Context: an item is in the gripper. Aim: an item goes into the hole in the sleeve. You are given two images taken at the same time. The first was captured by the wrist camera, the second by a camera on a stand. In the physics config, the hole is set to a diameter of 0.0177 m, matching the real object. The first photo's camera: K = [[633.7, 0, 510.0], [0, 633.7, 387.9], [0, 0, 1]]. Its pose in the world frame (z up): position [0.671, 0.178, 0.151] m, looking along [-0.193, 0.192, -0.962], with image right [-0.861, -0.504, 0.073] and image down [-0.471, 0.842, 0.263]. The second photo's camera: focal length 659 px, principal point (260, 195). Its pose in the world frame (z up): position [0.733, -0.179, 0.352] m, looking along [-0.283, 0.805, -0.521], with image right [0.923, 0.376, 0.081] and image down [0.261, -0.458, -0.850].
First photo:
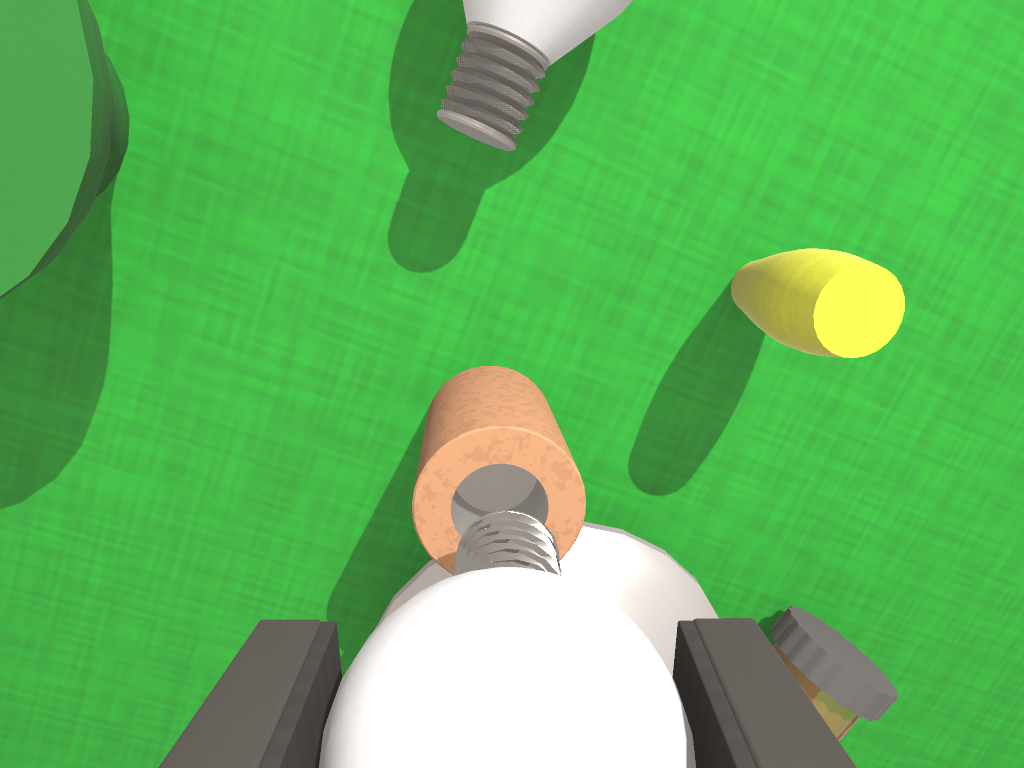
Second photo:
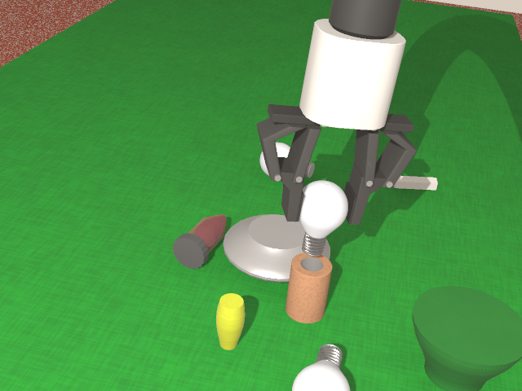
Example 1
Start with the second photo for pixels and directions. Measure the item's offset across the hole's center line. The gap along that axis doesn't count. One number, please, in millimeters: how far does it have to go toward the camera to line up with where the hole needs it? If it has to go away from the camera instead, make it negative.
+2 mm
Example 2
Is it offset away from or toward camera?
Away
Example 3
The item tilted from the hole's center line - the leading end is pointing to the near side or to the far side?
near side
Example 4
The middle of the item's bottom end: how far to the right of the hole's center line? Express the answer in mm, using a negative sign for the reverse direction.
-1
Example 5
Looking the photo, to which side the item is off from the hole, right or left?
Left
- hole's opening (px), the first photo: (499, 509)
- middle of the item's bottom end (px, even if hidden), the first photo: (507, 553)
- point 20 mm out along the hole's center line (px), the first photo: (507, 568)
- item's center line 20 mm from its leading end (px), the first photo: (507, 634)
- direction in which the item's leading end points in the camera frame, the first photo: [-0.01, -0.30, 0.95]
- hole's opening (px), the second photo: (311, 264)
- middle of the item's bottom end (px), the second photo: (312, 250)
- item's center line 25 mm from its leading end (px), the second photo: (318, 222)
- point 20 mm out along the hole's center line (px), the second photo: (315, 243)
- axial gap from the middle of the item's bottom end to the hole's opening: 11 mm
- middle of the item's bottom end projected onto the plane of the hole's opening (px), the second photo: (310, 262)
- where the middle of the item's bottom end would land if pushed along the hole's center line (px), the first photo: (503, 521)
